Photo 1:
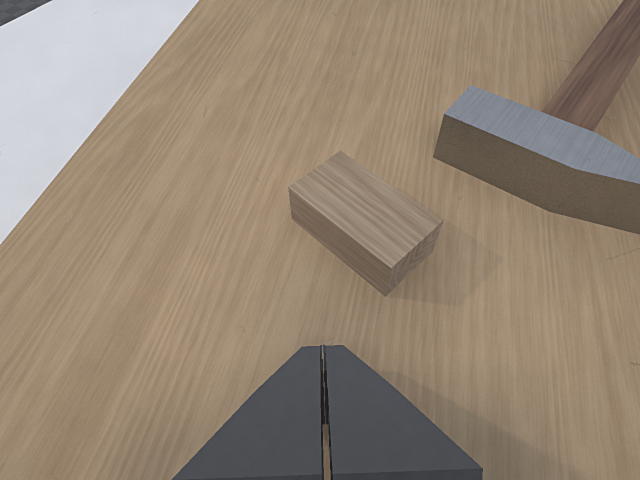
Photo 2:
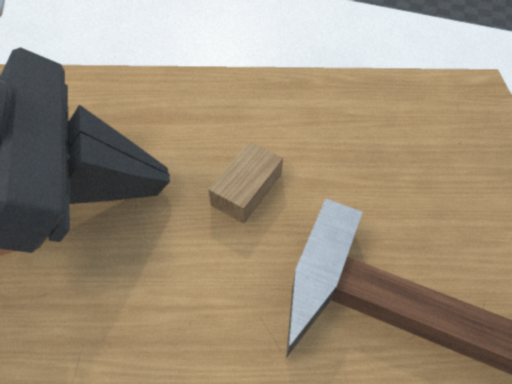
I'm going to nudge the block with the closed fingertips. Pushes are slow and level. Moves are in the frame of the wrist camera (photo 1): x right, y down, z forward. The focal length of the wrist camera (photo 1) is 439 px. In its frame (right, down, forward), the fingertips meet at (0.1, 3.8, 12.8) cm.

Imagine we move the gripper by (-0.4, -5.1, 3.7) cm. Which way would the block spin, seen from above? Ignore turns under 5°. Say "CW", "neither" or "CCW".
CW
